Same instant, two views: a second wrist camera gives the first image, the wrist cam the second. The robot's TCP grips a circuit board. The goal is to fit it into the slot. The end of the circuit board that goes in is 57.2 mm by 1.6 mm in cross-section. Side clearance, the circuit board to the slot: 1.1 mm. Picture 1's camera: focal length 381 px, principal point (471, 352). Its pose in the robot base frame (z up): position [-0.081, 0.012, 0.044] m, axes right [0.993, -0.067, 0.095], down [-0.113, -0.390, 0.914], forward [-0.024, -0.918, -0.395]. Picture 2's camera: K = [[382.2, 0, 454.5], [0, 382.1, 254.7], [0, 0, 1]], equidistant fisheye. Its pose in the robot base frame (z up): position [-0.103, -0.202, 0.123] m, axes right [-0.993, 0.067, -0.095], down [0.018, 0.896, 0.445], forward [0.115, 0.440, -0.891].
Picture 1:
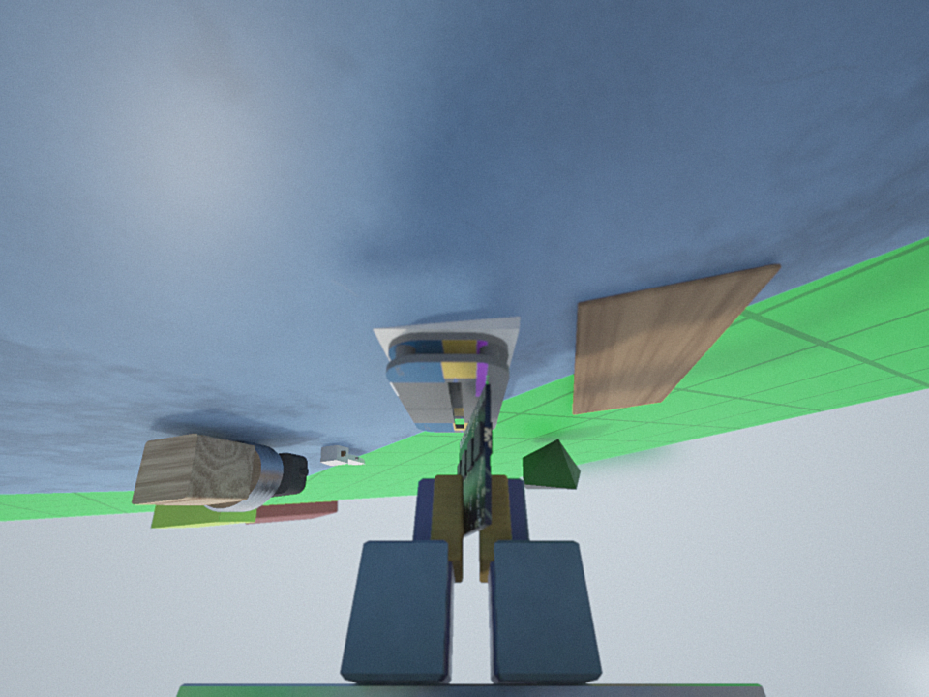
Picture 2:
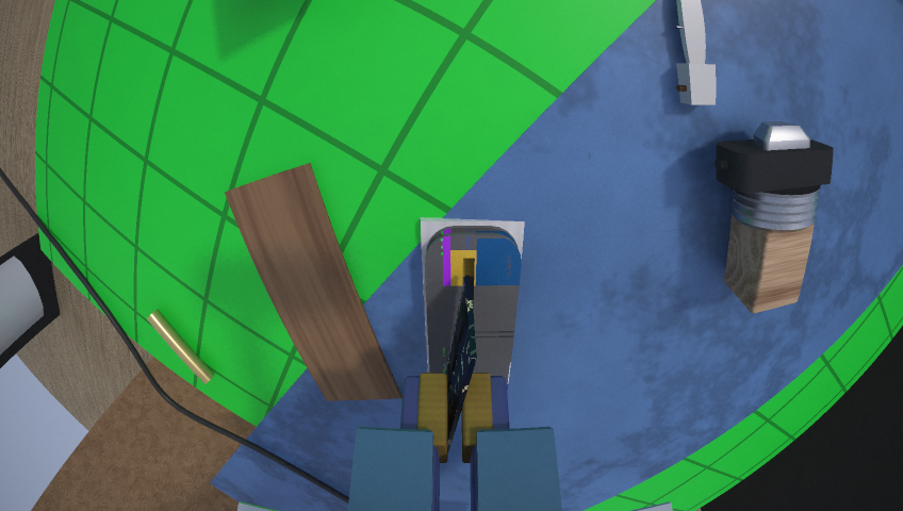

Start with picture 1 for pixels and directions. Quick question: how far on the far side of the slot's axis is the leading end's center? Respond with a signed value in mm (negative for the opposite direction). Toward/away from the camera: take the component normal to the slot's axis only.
-1.2
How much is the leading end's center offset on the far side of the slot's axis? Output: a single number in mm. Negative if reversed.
-1.2
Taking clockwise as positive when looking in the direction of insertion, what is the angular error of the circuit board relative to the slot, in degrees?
9°
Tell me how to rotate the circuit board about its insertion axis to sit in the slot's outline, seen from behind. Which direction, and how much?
Counterclockwise, 9 degrees
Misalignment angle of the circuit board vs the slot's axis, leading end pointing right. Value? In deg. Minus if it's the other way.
1
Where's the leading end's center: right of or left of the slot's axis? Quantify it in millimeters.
4.9 mm right
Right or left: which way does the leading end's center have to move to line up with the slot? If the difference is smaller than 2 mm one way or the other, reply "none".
left
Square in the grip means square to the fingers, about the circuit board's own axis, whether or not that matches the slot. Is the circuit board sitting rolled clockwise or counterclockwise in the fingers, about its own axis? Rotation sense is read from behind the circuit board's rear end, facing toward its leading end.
clockwise
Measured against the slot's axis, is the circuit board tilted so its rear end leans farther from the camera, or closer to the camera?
closer
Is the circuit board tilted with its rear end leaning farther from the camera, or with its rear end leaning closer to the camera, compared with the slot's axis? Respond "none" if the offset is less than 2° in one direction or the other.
closer
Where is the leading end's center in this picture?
(472, 418)
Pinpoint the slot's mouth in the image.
(457, 410)
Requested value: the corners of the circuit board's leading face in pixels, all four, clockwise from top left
(484, 384), (490, 384), (463, 442), (459, 441)
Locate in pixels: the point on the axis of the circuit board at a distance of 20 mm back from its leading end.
(470, 479)
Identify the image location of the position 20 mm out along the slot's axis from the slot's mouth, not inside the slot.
(456, 470)
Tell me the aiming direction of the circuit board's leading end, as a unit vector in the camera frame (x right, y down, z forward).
[0.02, -0.87, 0.50]
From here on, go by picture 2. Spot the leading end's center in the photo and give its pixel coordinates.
(454, 337)
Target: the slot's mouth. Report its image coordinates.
(467, 329)
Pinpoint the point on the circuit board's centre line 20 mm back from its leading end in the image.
(455, 380)
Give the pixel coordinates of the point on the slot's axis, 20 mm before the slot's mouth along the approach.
(468, 366)
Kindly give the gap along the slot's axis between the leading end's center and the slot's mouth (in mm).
3.2
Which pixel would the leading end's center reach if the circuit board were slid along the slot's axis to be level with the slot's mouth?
(454, 332)
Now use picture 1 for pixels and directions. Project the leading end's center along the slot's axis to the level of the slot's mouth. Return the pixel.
(472, 409)
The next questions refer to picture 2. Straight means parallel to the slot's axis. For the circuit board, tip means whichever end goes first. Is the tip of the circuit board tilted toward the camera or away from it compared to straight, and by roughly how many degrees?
Toward the camera, 6°
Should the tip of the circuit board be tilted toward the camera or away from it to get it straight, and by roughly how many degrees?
Away from the camera, 6°
